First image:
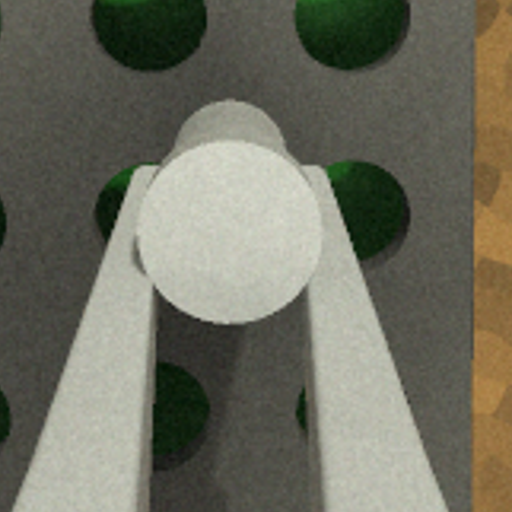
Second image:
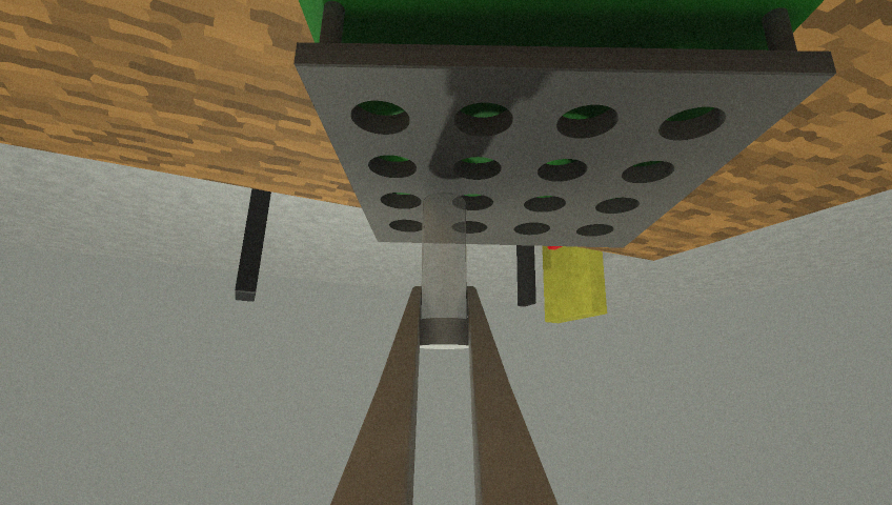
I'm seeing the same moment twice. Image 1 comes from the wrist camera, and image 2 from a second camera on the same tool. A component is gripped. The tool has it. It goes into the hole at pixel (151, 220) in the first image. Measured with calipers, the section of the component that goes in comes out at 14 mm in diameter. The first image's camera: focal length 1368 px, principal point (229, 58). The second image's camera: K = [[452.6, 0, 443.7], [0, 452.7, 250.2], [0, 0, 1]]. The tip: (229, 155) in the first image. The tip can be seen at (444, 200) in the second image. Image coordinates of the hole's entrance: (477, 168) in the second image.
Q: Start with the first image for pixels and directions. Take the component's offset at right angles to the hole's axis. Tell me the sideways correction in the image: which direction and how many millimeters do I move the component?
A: Left, 10.1 mm
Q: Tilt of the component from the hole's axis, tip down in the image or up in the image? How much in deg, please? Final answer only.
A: Down, 1 deg
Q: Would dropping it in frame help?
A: Yes
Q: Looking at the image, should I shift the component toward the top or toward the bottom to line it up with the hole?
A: Shift it toward the bottom of the image.
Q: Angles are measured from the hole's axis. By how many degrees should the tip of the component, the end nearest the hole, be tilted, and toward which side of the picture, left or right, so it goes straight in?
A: 2° to the left
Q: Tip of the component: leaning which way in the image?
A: Right
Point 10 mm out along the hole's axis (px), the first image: (148, 236)
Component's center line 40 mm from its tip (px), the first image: (229, 217)
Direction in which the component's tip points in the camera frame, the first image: [0.00, -0.08, 1.00]
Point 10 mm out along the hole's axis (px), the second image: (476, 198)
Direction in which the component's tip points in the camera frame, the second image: [0.00, -0.96, 0.29]
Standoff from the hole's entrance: 6.6 mm
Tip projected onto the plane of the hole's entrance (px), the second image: (444, 181)
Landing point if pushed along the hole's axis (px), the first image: (228, 147)
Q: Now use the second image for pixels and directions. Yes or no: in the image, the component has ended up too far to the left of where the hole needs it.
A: Yes
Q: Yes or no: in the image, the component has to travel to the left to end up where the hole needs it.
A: No
